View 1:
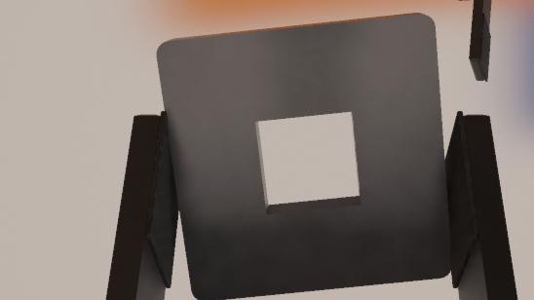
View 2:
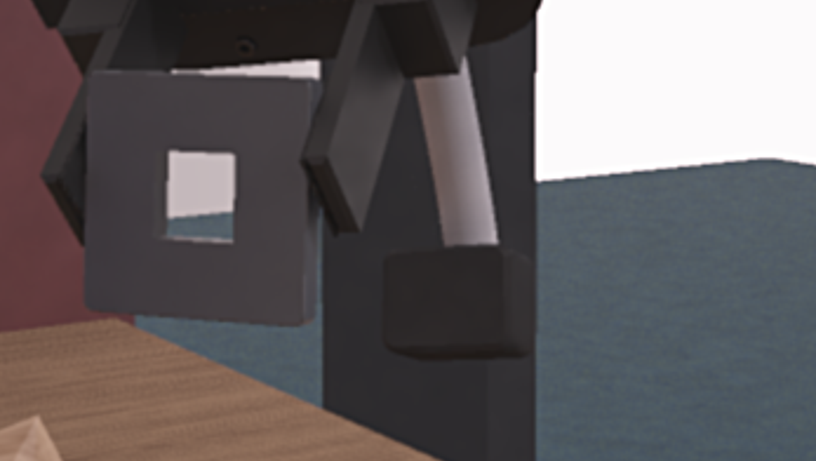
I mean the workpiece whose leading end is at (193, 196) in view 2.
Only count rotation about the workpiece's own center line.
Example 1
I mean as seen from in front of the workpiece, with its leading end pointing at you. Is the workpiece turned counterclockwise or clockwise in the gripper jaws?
Clockwise

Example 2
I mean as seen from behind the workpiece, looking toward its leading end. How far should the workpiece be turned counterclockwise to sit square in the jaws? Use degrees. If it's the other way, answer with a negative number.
-6
